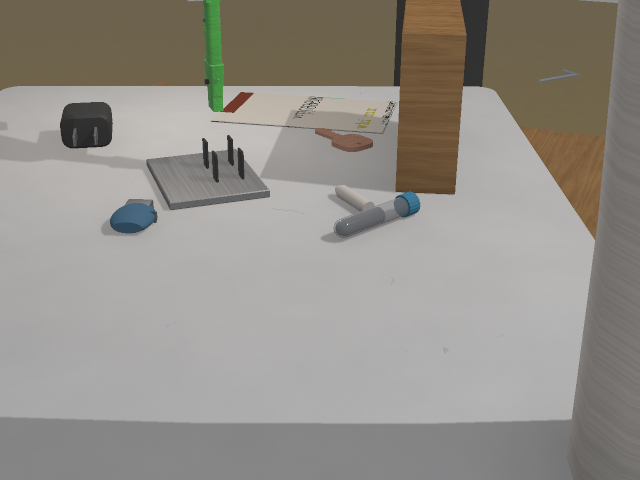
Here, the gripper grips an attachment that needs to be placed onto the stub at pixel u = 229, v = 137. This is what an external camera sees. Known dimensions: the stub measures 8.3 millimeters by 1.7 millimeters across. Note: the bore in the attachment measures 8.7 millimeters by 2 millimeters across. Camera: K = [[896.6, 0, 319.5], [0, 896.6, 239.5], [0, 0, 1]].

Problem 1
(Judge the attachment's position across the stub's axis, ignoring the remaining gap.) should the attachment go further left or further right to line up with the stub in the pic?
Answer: further right
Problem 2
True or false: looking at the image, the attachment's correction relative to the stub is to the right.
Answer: True
